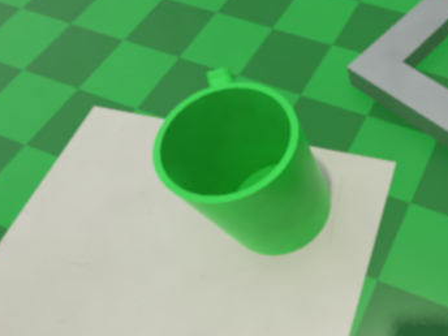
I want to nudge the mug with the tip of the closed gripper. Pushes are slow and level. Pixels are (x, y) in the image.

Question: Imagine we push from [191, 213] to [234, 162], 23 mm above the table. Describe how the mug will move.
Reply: It slides, and turns clockwise by about 15° (seen from above).
